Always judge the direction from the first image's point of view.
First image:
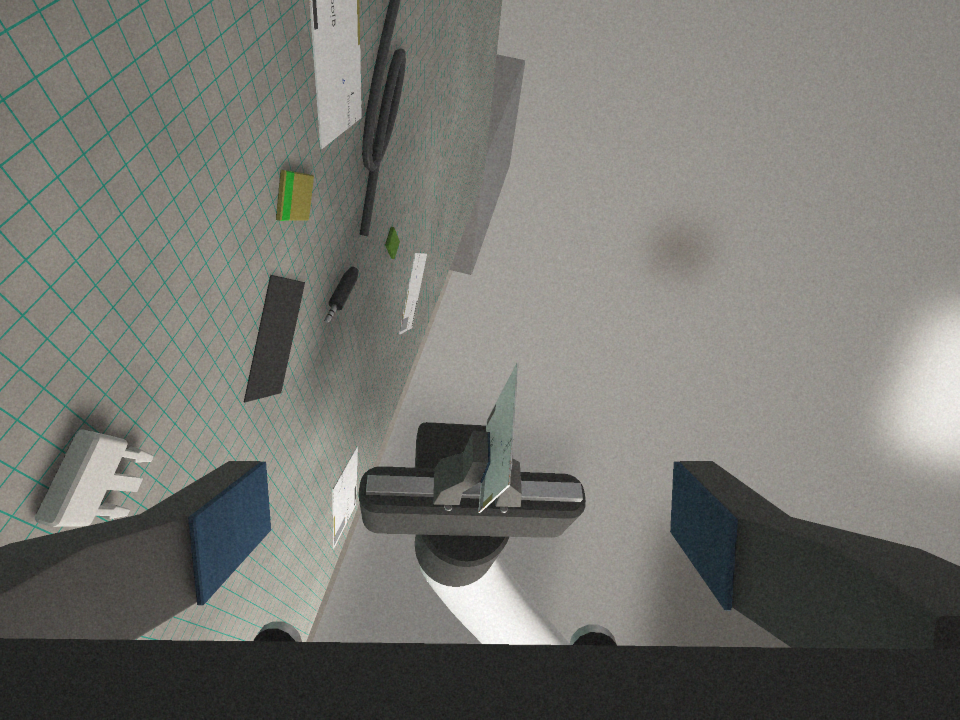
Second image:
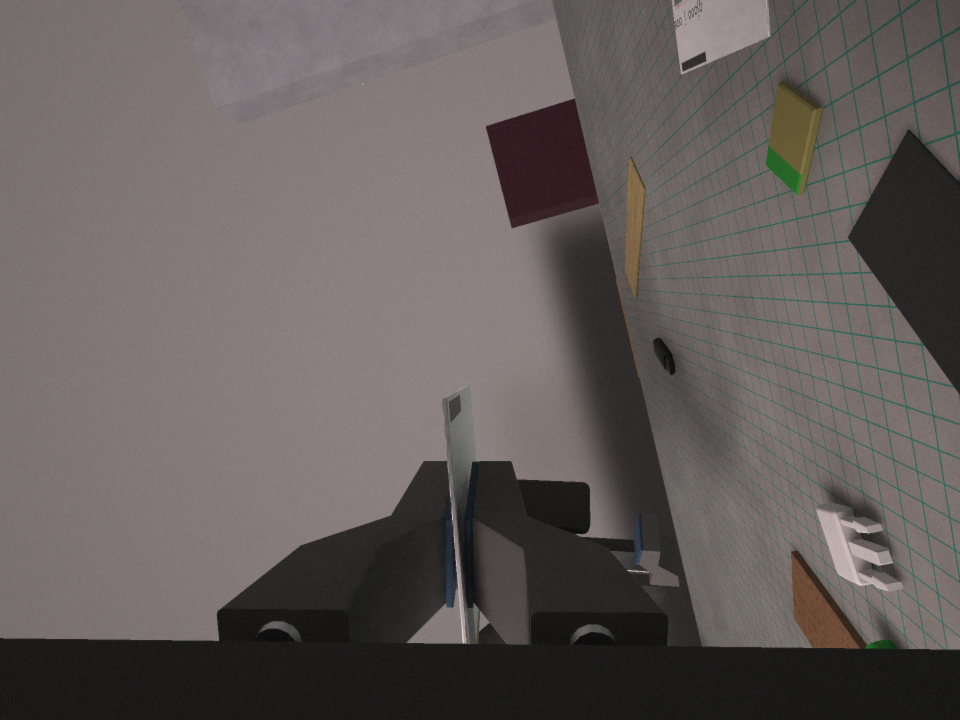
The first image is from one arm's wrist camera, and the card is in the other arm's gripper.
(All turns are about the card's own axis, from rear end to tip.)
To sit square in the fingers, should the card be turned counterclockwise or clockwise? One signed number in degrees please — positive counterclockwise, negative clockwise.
5
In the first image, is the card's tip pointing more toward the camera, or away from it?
Toward
